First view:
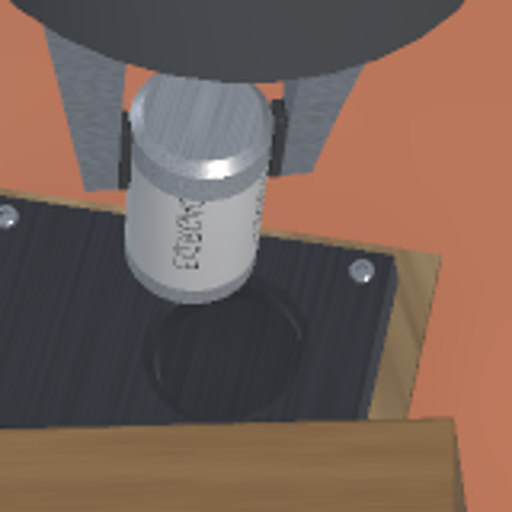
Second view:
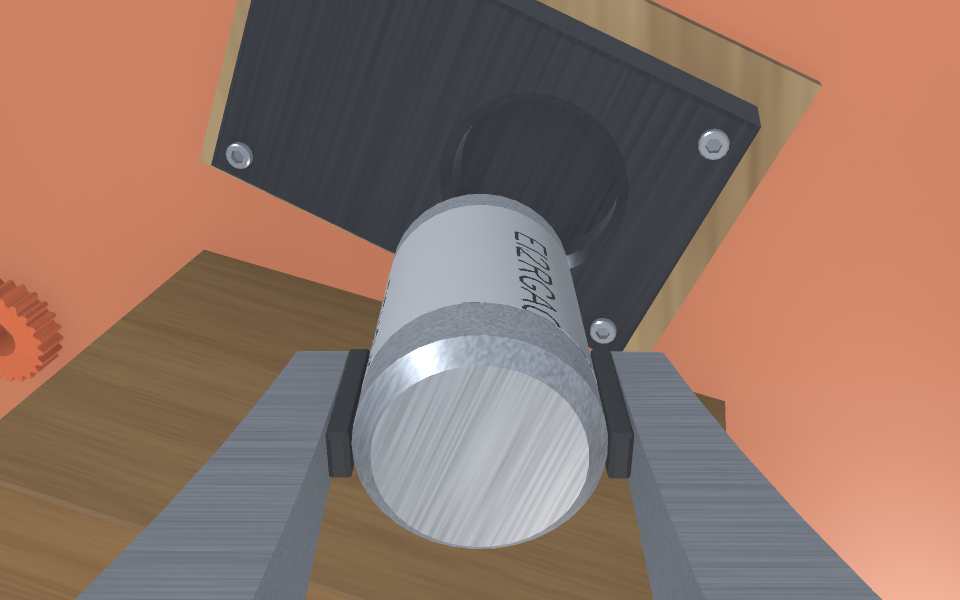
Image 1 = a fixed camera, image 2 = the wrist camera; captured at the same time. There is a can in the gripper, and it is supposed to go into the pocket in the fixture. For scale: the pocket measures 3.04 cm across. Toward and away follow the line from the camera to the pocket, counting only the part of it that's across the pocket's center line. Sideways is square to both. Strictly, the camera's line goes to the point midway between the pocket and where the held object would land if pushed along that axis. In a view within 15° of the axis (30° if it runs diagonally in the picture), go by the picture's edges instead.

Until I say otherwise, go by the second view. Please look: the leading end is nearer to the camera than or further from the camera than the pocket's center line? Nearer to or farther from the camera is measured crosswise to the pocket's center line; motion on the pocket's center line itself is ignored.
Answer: nearer

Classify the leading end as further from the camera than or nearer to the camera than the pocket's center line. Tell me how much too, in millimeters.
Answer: 2 mm nearer

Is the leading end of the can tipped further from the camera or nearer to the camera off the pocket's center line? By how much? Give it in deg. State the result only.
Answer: 9 degrees further

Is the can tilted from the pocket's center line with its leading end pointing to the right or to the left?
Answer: left
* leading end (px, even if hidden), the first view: [190, 254]
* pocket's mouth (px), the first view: [226, 347]
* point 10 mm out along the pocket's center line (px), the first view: [218, 326]
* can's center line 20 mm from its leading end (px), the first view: [195, 193]
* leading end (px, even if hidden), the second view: [480, 272]
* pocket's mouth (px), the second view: [531, 187]
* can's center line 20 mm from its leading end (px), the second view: [480, 339]
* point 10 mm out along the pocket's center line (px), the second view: [521, 208]
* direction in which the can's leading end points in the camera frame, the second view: [0.00, -0.42, 0.91]
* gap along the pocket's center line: 39 mm
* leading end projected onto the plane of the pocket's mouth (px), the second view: [529, 177]
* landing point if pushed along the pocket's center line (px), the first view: [222, 339]

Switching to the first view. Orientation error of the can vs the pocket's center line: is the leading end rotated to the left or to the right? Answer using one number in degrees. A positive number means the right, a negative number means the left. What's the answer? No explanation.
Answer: -13

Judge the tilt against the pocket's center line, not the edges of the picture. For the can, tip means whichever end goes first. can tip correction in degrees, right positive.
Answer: 13
